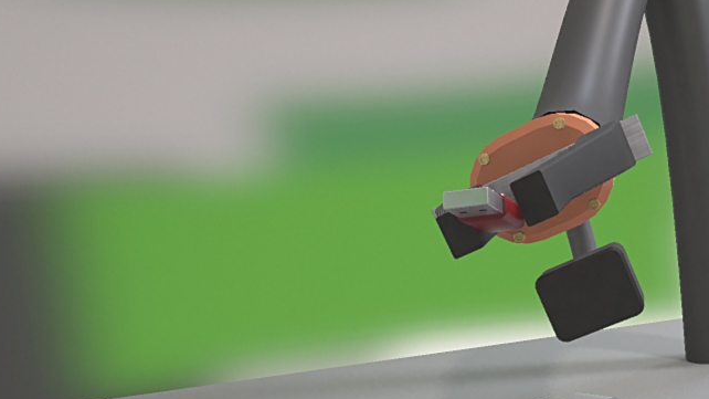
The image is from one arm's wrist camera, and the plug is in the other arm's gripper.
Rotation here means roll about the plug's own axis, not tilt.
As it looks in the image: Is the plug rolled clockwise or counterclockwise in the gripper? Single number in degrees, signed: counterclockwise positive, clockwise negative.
-17
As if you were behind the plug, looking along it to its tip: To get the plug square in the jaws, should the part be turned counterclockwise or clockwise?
clockwise
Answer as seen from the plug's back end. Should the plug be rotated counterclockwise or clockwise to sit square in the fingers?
clockwise
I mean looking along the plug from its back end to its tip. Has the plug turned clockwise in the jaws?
no
